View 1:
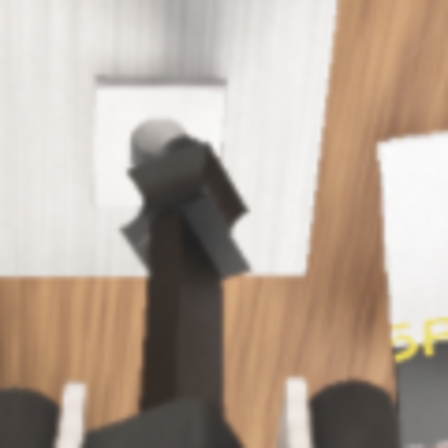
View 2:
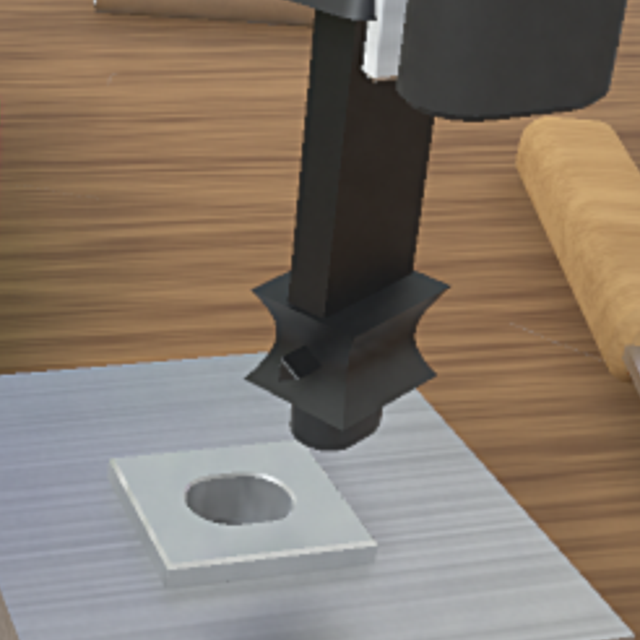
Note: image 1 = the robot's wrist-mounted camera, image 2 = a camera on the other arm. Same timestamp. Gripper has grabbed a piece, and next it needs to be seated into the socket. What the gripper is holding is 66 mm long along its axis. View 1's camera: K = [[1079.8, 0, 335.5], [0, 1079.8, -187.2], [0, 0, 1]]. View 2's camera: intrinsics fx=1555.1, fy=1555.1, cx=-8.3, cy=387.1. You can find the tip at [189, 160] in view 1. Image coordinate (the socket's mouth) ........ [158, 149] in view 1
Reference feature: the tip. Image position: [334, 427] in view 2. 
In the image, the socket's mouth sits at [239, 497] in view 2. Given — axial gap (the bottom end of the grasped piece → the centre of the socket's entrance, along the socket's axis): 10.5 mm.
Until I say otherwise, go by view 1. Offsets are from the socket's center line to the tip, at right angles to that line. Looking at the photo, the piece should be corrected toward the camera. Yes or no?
No
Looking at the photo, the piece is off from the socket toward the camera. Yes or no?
Yes
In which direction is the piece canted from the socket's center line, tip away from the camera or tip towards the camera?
Towards
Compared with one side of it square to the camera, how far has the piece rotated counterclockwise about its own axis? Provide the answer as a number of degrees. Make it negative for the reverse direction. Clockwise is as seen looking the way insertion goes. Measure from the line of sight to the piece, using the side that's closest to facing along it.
25
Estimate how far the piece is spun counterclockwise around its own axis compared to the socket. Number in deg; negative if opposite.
27
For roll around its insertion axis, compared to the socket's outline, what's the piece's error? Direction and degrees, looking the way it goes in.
Counterclockwise 27°
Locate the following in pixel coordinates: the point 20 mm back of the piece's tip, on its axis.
[186, 280]
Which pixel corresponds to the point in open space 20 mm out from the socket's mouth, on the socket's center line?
[153, 250]
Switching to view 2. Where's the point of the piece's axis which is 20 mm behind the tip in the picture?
[356, 242]
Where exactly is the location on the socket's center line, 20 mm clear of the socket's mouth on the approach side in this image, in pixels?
[266, 326]
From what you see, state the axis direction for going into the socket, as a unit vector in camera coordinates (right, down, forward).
[-0.05, 0.85, 0.52]
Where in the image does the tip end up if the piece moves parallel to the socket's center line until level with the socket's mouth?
[317, 515]
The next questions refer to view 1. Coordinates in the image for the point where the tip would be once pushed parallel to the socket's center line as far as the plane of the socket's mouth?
[189, 111]
